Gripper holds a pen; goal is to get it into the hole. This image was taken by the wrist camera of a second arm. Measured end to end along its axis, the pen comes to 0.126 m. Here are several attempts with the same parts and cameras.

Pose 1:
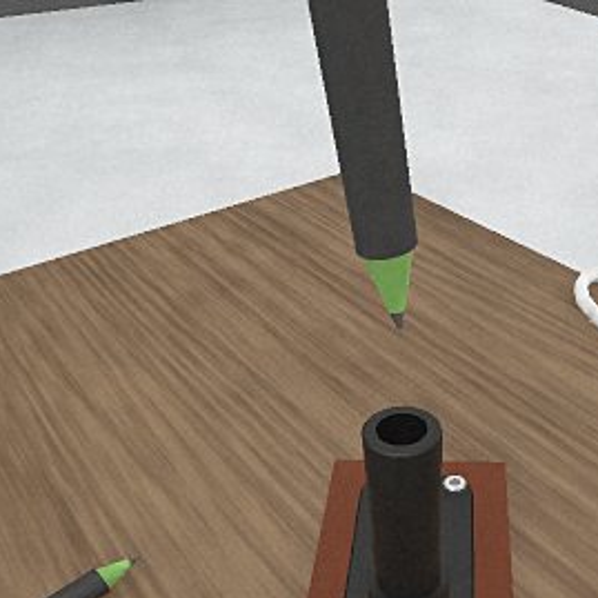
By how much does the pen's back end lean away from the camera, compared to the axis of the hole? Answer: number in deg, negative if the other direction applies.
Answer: 1
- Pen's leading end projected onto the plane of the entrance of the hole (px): (406, 480)

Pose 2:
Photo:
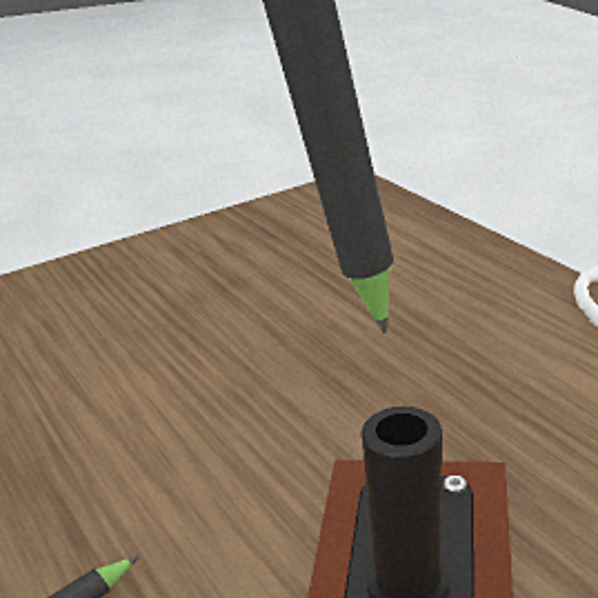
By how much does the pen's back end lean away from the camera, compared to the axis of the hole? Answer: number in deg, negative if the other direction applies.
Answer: -2
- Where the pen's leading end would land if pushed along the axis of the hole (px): (390, 432)

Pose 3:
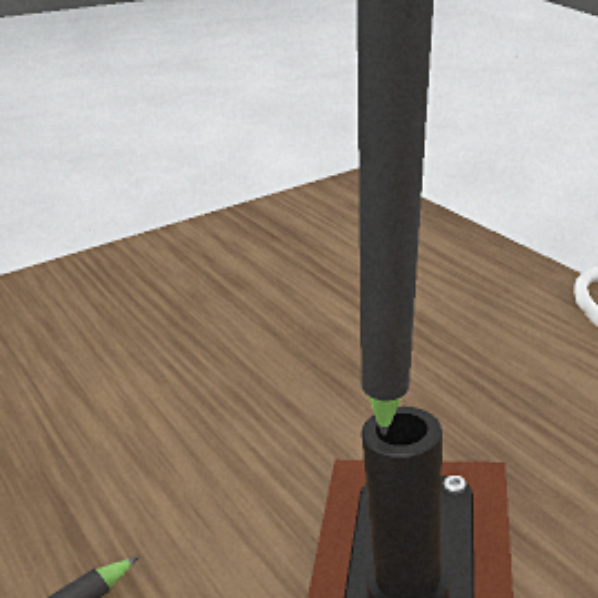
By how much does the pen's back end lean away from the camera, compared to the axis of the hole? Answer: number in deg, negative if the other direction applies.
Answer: -8
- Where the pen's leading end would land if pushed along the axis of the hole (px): (384, 438)

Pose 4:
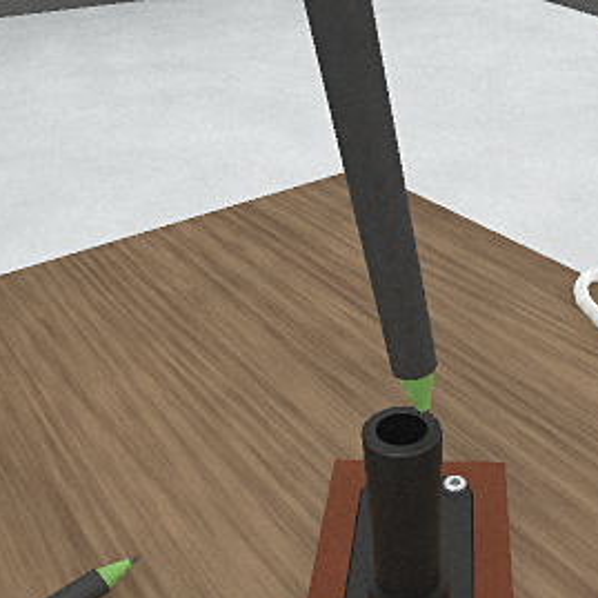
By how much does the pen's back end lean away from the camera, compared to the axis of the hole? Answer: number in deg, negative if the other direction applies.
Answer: 0
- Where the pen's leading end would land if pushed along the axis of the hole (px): (425, 421)

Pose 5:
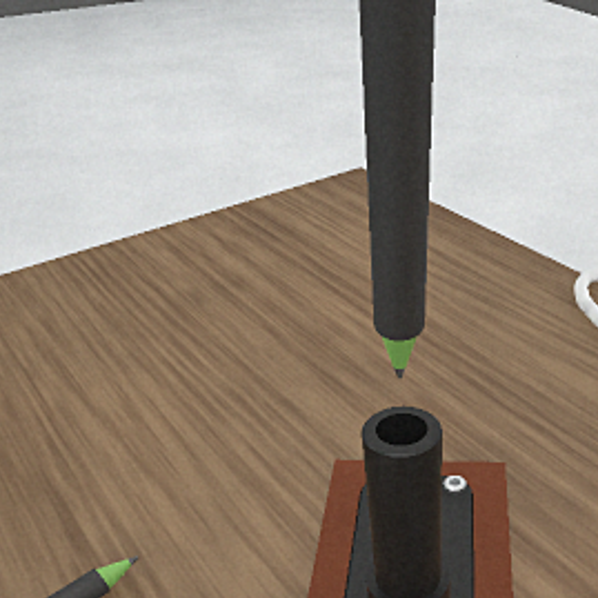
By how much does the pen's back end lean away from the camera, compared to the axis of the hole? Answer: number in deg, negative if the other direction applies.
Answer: -12
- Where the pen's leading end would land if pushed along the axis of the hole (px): (401, 428)

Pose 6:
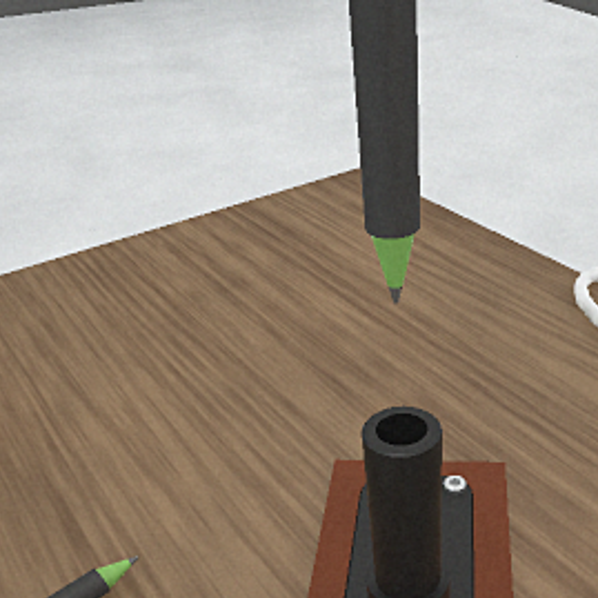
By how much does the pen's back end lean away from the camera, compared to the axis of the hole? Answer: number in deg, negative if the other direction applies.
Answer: 0
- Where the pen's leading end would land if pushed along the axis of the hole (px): (401, 429)

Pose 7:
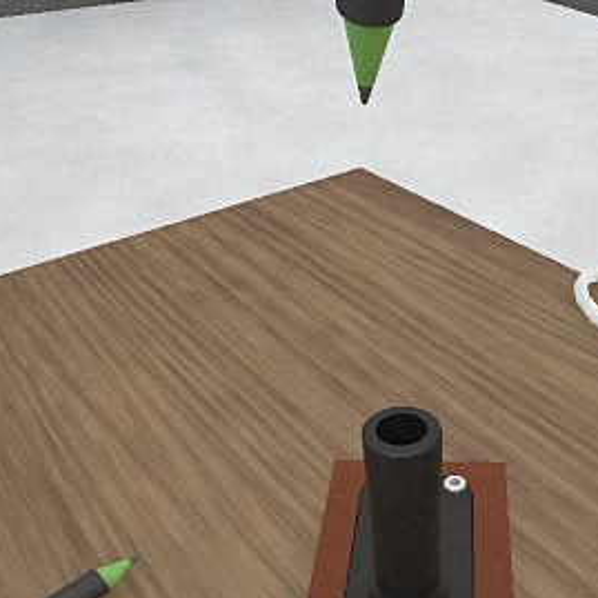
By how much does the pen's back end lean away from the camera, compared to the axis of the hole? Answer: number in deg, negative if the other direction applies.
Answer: -20
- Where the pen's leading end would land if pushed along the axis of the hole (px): (384, 417)

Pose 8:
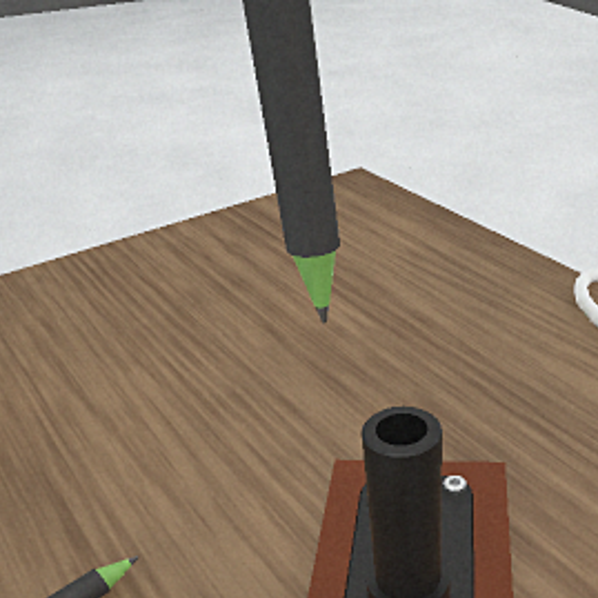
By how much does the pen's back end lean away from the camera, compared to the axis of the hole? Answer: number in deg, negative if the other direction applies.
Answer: 5
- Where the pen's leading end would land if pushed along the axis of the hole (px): (338, 434)
